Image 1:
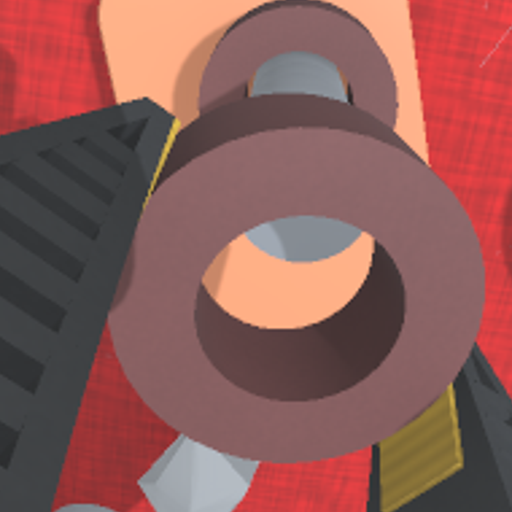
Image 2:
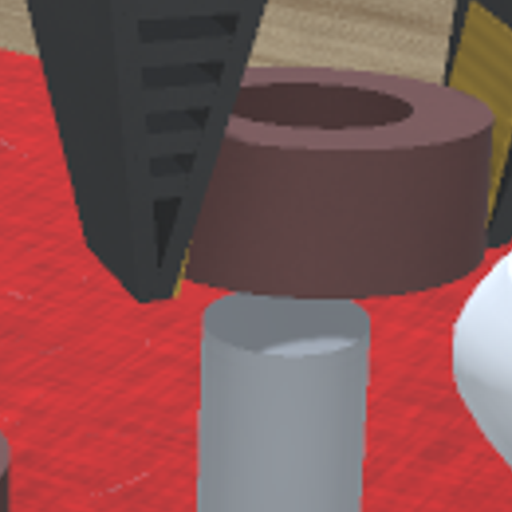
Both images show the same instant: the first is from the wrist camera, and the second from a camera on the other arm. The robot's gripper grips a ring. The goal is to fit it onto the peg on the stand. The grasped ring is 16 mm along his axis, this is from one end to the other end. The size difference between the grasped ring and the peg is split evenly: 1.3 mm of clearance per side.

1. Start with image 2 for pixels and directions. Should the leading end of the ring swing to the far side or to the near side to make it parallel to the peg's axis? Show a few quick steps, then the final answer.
If it were straight, the ring would be seen about 68° from end-on
It's seen about 74° from end-on
Its tail end leans 74 - 68 = 6° to the far side, so its leading end points to the near side
Answer: Far side
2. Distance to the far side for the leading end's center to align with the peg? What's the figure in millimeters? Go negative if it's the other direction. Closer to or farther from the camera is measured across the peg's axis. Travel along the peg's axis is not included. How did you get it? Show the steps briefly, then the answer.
Image 2: leading end at [307, 246], peg at [287, 320]
Image 1: leading end at [285, 251], peg at [303, 198]
Let g be the gap along the axis, d the offset away from image 2's camera, and s the offset to the right in image 2
s ≈ 1.9 mm
In image 2 it looks 8.0 mm out along the axis: 0.91 g + 0.41 d = 8.0
In image 1 it looks -2.4 mm across the axis (right is positive): 0.97 d + 0.24 s = -2.4
Solving: g = 10.1 mm, d = -2.9 mm
Answer: 2.9
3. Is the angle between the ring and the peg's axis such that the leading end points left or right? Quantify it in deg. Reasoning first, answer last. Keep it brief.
Leading end at [307, 246]
10 mm back along its center line: [312, 156]
If it were straight, that would be at [311, 159]
The difference has a component of 0.4 px right
At about 9.45 px/mm, that's 0.4 / 9.45 = 0.0 mm
Its tail end leans asin(0.0 / 10) = 0° that way
Answer: 0°
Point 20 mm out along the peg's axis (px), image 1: [306, 269]
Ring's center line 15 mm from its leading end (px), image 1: [301, 312]
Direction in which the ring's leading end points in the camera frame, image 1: [-0.18, -0.26, 0.95]
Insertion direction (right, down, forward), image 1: [-0.08, -0.29, 0.95]
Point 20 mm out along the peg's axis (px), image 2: [294, 149]
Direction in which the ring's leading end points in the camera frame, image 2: [-0.07, 0.97, 0.24]
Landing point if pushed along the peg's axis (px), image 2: [303, 331]
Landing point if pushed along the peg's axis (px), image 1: [285, 217]
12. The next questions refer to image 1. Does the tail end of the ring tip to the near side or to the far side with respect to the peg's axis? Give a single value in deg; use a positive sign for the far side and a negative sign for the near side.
-1
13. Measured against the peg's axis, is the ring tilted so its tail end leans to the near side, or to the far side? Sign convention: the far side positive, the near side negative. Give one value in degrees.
-1
